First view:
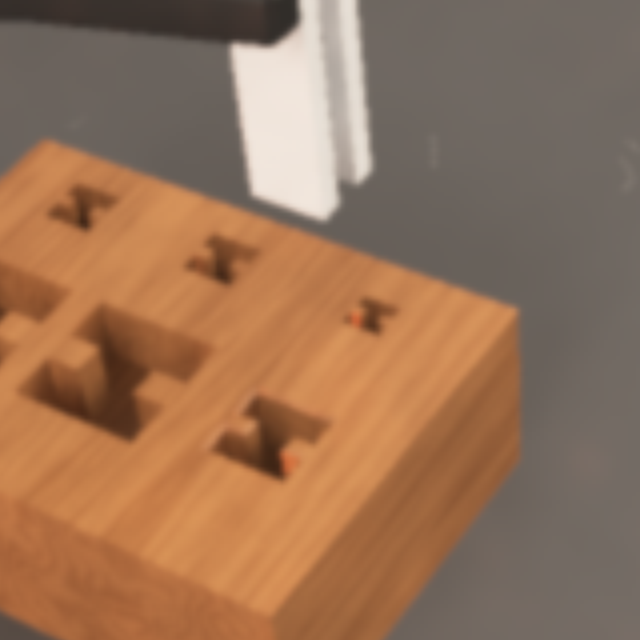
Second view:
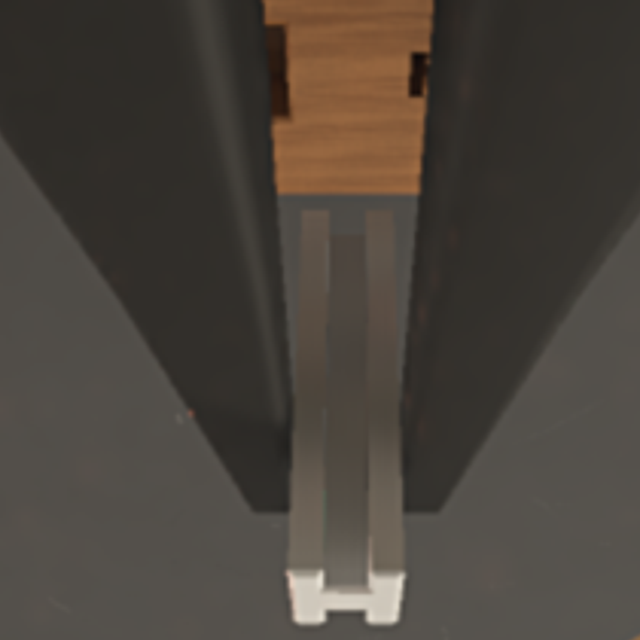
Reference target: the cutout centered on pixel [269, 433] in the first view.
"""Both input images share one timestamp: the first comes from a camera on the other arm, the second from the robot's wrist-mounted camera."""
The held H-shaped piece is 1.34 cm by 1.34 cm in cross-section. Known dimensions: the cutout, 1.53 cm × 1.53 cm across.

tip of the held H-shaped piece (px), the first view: (311, 185)
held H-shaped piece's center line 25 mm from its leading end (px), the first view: (296, 53)
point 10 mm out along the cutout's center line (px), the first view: (262, 392)
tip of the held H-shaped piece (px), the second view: (347, 247)
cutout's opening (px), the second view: (244, 76)
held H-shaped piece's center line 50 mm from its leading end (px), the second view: (346, 522)
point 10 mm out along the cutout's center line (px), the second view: (240, 112)
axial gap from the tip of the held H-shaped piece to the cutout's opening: 40.7 mm
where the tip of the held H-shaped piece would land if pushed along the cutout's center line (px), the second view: (348, 82)
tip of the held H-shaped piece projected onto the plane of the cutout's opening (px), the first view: (333, 368)
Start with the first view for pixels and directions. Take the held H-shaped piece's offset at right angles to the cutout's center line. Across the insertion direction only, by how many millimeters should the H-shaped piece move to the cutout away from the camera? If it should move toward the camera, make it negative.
-13.4 mm
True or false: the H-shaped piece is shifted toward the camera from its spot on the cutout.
False
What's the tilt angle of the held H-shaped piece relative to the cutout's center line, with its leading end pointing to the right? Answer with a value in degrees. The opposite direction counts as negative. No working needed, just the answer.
0
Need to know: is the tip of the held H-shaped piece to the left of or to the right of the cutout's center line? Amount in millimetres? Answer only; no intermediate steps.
right, 12.3 mm
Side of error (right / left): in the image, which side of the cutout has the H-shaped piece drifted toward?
Right
